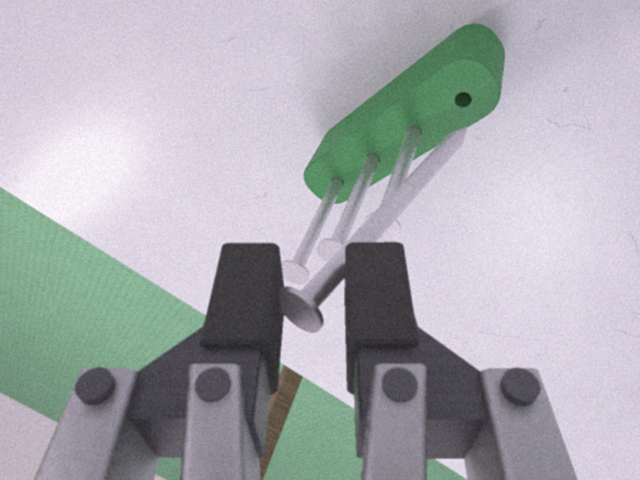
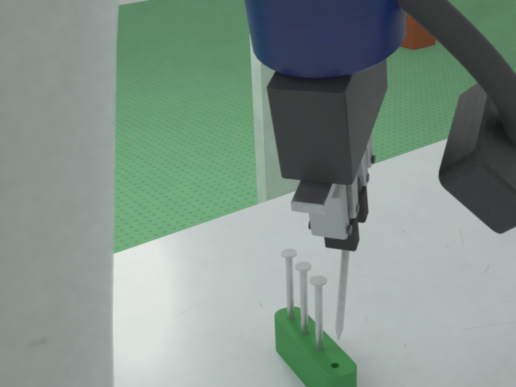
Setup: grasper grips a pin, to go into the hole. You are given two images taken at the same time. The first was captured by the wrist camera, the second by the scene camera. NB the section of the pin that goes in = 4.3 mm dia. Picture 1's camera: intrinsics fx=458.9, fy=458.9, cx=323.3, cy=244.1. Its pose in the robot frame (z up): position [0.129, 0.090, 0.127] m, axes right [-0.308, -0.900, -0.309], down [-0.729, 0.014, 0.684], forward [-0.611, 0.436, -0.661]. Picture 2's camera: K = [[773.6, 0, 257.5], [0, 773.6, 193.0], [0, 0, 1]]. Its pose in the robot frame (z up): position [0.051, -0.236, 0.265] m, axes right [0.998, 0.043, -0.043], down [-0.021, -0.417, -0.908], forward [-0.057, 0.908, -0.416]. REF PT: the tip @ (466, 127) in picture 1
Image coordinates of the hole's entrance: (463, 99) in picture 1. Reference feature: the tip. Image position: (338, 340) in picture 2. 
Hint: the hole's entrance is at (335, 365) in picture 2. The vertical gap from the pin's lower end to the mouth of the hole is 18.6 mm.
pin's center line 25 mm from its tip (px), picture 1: (419, 178)
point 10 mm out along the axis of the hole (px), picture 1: (459, 117)
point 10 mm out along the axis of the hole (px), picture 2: (335, 350)
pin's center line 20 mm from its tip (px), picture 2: (341, 304)
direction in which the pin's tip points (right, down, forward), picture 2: [-0.06, 0.99, 0.14]
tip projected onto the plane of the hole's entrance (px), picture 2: (338, 368)
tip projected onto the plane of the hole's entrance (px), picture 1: (473, 93)

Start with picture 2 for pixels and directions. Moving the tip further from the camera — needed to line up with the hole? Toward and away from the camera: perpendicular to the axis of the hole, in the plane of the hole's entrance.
yes

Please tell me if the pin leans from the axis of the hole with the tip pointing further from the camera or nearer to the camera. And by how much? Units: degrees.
nearer, 17°

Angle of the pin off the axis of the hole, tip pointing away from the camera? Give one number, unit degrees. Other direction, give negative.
-17

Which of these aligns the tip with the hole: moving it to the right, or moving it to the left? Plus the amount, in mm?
left, 1.7 mm

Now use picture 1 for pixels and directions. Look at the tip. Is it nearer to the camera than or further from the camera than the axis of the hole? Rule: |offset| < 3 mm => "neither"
neither

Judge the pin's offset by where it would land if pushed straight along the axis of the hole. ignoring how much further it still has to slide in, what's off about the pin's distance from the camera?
it's too close
